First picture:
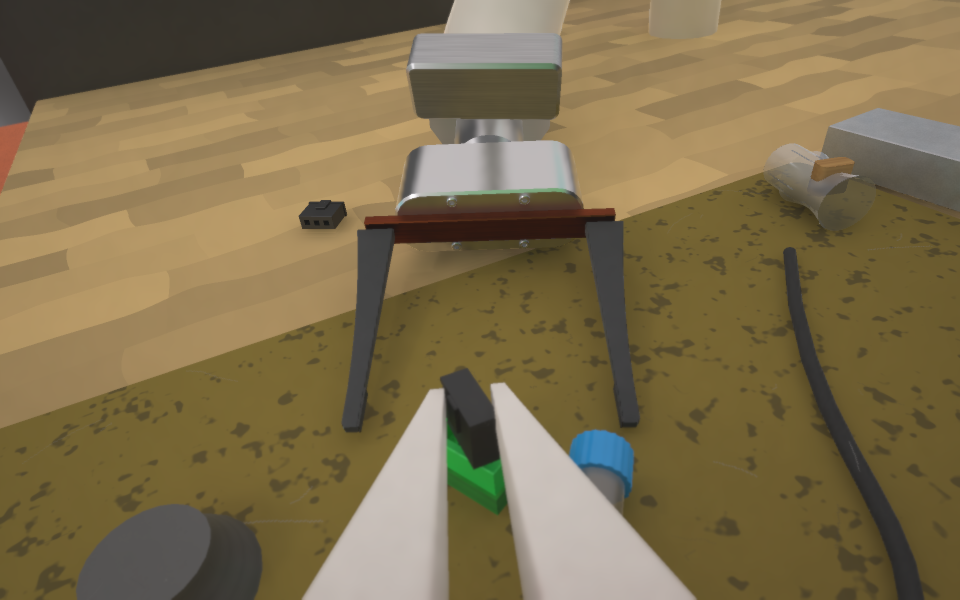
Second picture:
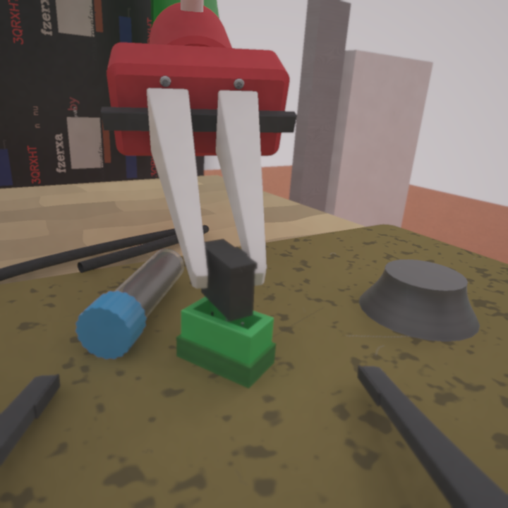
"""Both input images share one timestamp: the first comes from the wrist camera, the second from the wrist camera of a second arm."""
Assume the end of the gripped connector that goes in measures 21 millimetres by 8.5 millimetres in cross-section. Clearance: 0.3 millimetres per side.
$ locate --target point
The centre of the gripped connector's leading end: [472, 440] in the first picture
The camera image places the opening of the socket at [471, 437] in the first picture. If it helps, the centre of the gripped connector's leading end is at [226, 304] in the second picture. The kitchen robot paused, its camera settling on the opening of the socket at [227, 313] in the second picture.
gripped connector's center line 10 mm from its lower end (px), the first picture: [470, 417]
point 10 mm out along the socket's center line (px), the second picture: [228, 285]
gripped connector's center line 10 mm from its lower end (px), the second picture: [226, 276]
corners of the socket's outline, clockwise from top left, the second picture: [192, 309], [209, 299], [262, 317], [248, 329]
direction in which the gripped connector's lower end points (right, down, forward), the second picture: [-0.03, 0.92, 0.40]
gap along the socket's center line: 2 mm
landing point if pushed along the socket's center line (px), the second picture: [225, 309]
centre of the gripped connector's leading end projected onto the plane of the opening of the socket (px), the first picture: [473, 444]
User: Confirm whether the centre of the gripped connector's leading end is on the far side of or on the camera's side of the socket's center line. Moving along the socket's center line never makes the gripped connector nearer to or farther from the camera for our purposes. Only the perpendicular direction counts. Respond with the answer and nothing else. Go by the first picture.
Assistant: camera's side
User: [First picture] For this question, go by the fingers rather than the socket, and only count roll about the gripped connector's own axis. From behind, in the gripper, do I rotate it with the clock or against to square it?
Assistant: with
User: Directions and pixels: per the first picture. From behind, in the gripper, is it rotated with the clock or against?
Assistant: against
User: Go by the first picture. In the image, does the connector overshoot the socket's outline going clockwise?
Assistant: Yes.
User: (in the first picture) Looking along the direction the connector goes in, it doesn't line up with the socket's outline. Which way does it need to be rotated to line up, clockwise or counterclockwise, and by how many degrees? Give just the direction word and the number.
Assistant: counterclockwise 28.2
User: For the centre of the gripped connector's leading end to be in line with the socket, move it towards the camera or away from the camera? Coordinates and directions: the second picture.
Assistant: towards
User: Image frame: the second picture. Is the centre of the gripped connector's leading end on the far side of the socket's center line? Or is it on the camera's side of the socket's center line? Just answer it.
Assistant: far side
